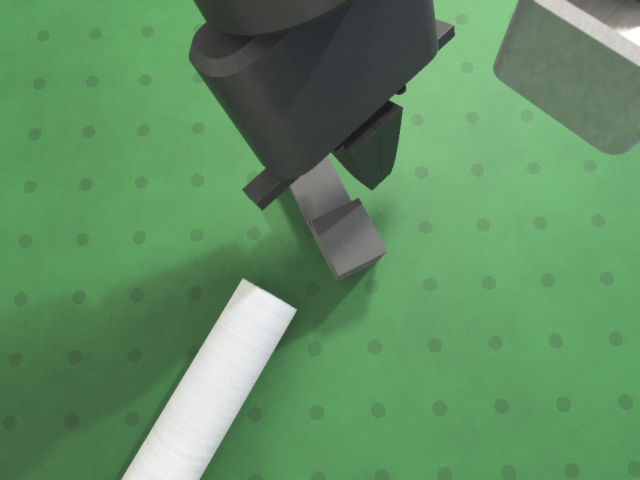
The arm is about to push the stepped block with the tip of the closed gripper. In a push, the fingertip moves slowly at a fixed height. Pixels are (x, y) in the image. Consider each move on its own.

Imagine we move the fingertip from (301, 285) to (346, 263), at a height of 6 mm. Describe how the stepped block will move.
It slides, and turns counterclockwise by about 15° (seen from above).

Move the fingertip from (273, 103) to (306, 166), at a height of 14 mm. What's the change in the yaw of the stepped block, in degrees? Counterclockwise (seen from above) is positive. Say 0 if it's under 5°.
0

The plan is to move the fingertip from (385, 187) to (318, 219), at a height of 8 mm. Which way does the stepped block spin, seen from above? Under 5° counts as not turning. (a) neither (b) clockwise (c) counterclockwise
c
